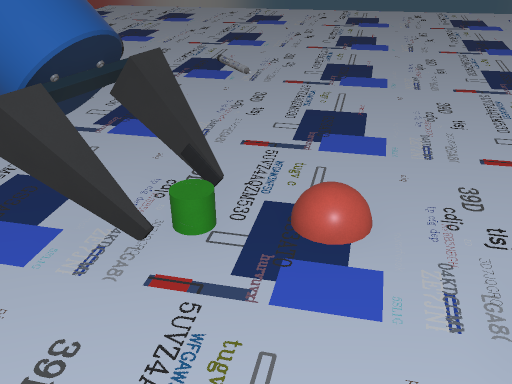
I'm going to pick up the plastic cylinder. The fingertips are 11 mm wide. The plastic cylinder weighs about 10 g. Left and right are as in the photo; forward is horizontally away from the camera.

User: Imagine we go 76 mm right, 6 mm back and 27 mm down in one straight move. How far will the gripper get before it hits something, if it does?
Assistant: About 19 mm
